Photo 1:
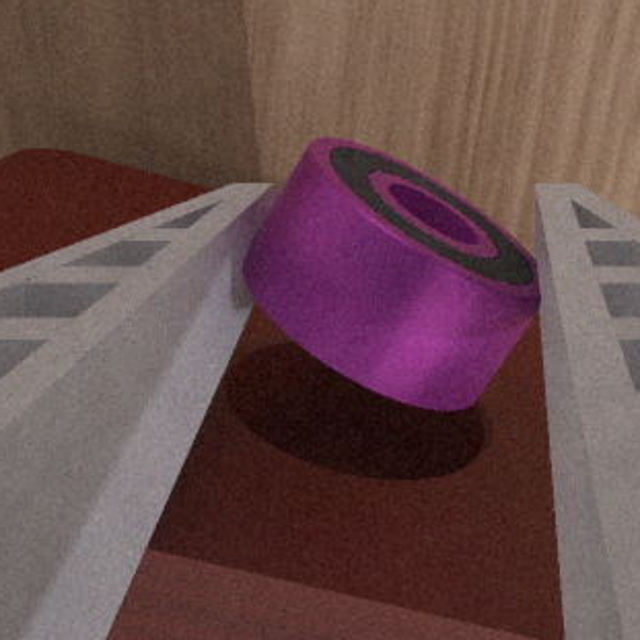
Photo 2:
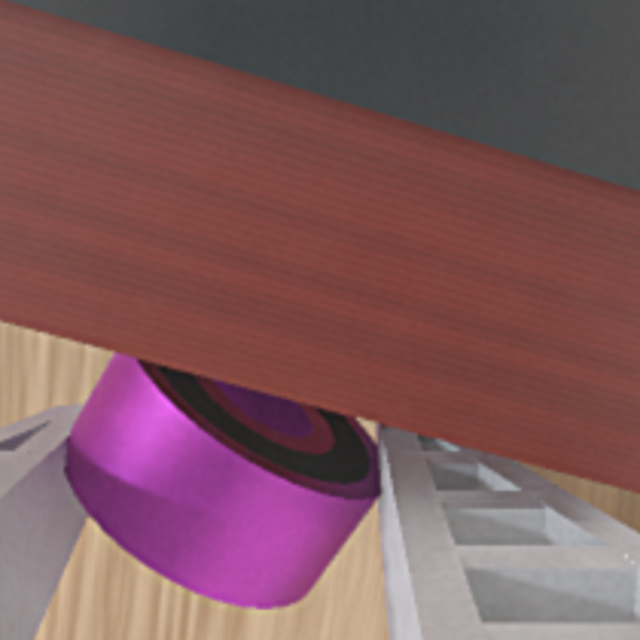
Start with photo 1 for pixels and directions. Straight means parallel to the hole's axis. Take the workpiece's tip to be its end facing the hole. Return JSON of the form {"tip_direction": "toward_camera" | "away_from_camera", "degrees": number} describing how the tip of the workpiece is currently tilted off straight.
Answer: {"tip_direction": "toward_camera", "degrees": 2.0}

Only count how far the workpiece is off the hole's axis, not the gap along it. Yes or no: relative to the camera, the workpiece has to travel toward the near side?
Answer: No

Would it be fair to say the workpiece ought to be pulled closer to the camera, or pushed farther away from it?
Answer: pushed

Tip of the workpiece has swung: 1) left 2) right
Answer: 1

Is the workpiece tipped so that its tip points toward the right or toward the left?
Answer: Its tip points toward the left.

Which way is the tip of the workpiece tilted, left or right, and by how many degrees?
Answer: Left, 16.7 degrees

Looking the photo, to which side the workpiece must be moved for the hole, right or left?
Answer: Right
